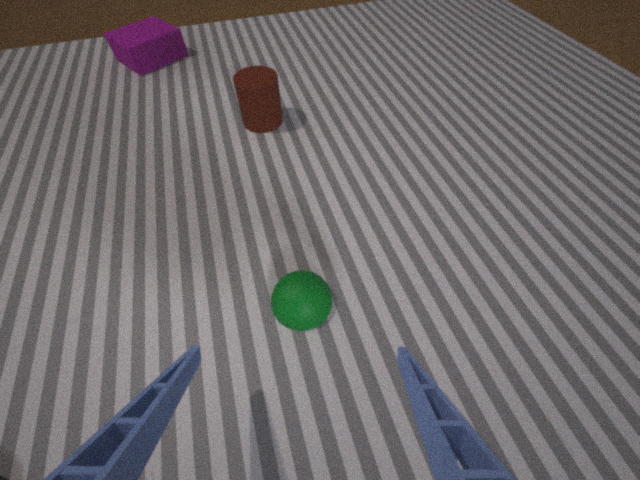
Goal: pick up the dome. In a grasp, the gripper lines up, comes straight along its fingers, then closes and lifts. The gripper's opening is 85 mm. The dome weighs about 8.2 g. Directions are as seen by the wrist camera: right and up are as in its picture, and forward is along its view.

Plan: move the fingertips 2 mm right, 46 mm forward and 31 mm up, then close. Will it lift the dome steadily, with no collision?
No.
